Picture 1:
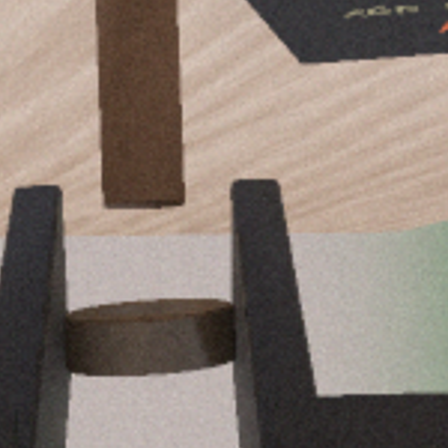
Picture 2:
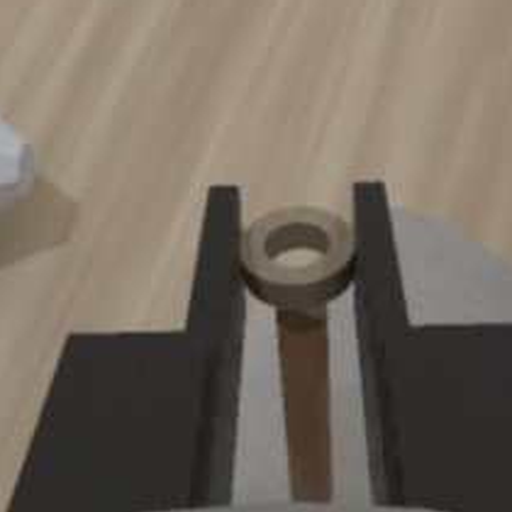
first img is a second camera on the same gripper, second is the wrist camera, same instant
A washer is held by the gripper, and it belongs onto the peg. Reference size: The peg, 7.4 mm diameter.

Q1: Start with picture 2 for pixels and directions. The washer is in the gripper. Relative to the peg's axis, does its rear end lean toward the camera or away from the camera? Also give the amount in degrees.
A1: away, 9.2°

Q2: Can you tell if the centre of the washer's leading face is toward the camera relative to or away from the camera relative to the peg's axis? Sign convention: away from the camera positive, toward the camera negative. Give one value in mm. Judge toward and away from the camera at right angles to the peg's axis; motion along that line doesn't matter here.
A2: 0

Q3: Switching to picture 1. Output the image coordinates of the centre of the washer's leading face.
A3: [147, 308]

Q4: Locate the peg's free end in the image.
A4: [143, 205]

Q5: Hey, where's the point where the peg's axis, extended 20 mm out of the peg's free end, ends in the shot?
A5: [152, 427]

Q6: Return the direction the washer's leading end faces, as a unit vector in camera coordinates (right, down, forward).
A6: [-0.08, -0.99, -0.11]

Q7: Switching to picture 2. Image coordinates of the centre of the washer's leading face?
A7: [299, 271]

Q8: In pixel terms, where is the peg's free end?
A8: [301, 311]

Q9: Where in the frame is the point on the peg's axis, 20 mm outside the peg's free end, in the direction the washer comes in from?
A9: [296, 220]

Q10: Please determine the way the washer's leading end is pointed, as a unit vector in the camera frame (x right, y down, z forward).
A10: [0.10, 0.73, 0.68]

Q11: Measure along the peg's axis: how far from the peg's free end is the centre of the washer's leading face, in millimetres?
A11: 9 mm

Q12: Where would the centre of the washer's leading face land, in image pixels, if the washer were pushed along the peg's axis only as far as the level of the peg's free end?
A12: [301, 311]

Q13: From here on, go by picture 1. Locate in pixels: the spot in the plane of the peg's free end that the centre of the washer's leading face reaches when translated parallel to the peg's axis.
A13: [143, 205]

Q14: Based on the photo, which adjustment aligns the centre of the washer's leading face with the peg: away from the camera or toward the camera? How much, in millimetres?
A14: 0 mm
